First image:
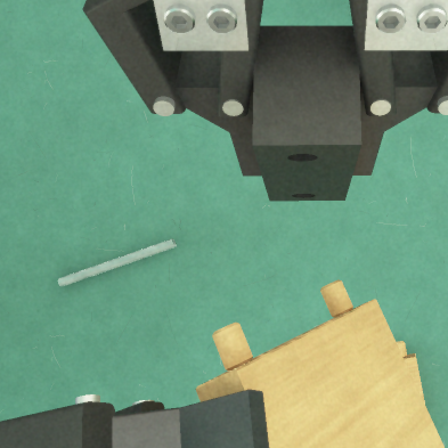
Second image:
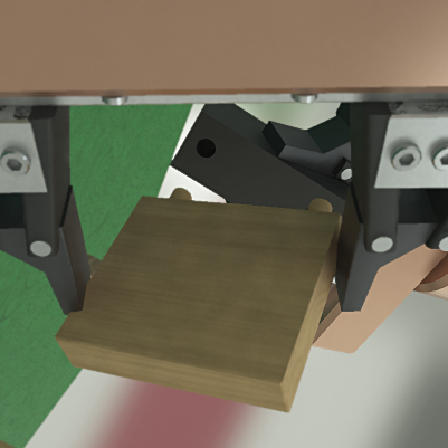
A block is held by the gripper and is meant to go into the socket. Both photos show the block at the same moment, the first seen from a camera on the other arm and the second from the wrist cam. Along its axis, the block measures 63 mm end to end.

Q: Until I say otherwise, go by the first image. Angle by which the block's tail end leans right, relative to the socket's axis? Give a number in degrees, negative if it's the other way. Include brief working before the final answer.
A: Leading end at (283, 302)
30 mm back along its center line: (334, 422)
If it were straight, that would be at (282, 435)
The difference has a component of 51.8 px right
At about 4.28 px/mm, that's 51.8 / 4.28 = 12.1 mm
Its tail end leans asin(12.1 / 30) = 24° that way, so its leading end points left
So: 24
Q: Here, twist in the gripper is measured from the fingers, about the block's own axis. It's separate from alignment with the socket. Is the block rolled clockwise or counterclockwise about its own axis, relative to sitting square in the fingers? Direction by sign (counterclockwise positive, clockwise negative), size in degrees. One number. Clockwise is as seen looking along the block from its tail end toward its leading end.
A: 13
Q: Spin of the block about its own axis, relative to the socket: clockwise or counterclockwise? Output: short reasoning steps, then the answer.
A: Across its leading end, its midline runs from (274, 307) to (292, 298)
Matched to the socket, that would run from (271, 308) to (294, 297)
So it's rolled about 38° counterclockwise
So: counterclockwise
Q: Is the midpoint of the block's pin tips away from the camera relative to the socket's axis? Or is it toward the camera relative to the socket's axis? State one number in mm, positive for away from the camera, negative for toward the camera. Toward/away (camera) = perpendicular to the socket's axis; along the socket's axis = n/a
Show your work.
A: The first image: leading end at (283, 302), socket at (303, 179)
The second image: leading end at (249, 199), socket at (260, 182)
Let g be the gap along the axis, d the offset away from the first image's camera, and s the offset to the right in the first image
s ≈ -4.9 mm
In the first image it looks 30.2 mm out along the axis: 0.98 g + 0.22 d = 30.2
In the second image it looks -2.1 mm across the axis (right is positive): -0.93 d - 0.37 s = -2.1
Solving: g = 29.9 mm, d = 4.2 mm
So: 4.2
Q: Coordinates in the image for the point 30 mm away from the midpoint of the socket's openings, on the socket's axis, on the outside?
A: (303, 301)
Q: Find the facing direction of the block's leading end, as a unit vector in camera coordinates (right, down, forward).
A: [-0.41, -0.88, 0.22]
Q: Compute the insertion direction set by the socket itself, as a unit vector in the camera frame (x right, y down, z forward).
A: [-0.01, -0.96, 0.26]
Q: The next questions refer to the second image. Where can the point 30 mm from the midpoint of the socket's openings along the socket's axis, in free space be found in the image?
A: (252, 219)
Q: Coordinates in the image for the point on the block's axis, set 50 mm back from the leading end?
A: (185, 332)
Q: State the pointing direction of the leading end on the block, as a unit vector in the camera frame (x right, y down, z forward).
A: [0.35, -0.75, 0.56]
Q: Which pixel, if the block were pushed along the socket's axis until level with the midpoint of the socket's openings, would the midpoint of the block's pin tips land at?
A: (258, 164)
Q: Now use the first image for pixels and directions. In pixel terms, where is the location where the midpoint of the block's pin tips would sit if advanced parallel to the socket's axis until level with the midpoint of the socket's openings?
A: (284, 182)
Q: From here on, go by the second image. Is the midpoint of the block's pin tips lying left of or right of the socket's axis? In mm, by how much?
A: left, 2.2 mm
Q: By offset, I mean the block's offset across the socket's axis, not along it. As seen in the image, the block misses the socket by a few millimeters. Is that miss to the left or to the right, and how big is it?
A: To the left, 2.2 mm
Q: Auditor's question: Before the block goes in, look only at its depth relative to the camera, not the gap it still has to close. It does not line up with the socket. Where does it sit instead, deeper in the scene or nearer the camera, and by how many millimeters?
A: Nearer the camera, 6.0 mm
